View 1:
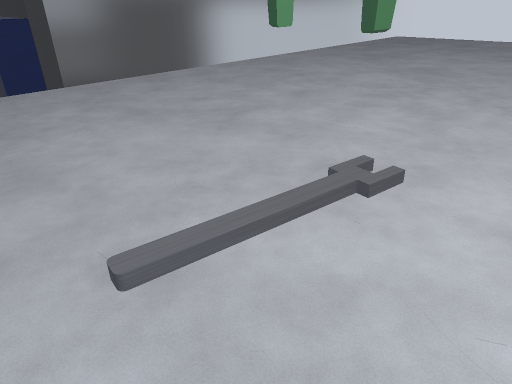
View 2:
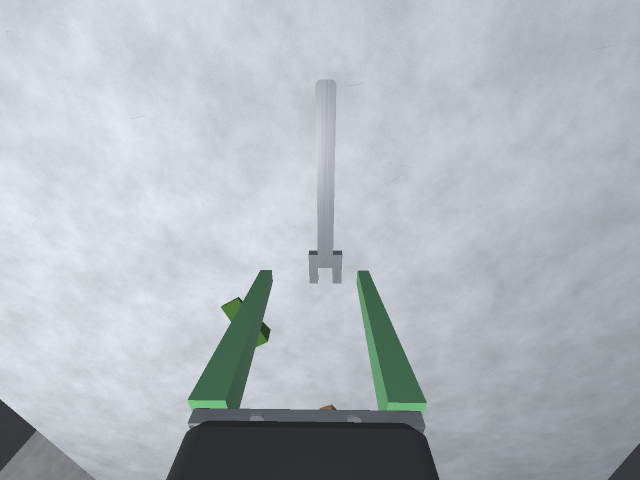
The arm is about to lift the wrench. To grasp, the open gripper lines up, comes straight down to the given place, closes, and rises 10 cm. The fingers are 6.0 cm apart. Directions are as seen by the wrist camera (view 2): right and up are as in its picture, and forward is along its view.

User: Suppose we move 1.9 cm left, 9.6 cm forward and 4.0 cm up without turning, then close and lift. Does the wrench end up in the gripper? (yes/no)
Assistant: no
